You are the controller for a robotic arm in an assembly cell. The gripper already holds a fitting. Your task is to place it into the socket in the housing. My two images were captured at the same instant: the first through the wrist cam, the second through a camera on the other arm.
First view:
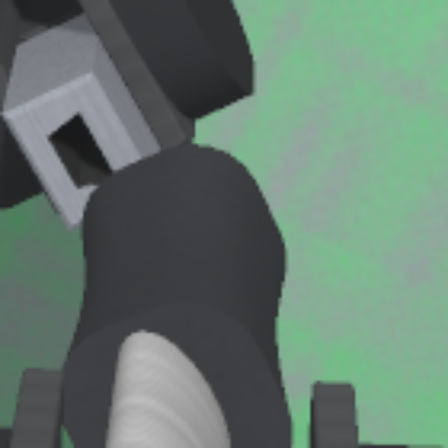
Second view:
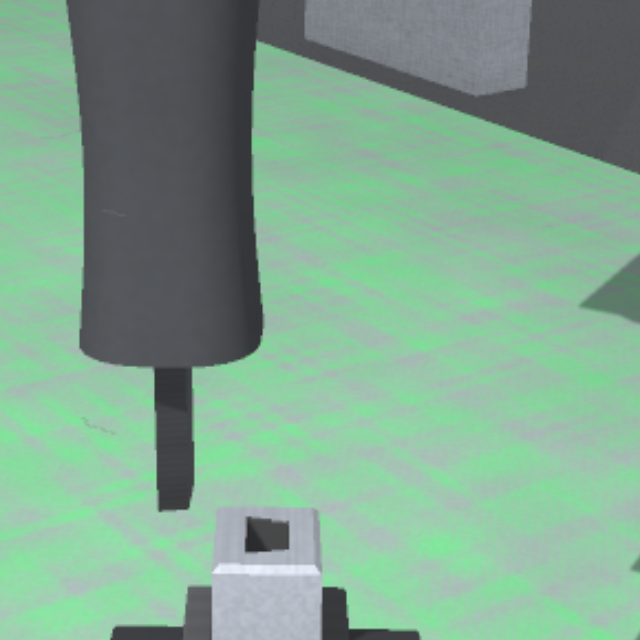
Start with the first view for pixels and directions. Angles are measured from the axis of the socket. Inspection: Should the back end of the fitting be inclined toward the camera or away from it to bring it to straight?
The back end should be inclined 2.2° away from the camera.

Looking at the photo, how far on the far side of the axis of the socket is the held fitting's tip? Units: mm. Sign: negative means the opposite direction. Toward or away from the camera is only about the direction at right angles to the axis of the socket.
0.1
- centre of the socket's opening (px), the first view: (80, 154)
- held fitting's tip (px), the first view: (188, 171)
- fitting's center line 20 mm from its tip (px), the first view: (180, 317)
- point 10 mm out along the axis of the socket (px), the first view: (69, 227)
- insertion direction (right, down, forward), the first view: [0.00, -0.31, 0.95]
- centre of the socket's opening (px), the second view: (267, 534)
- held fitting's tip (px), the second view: (176, 497)
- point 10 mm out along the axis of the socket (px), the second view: (269, 370)
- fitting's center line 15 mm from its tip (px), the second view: (171, 257)
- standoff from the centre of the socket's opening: 0.6 mm
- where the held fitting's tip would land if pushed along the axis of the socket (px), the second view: (176, 507)
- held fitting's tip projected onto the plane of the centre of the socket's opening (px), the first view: (188, 167)

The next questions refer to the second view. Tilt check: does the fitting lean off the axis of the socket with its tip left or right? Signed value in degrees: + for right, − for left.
1.1

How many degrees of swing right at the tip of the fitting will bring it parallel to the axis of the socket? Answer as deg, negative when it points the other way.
-1.1
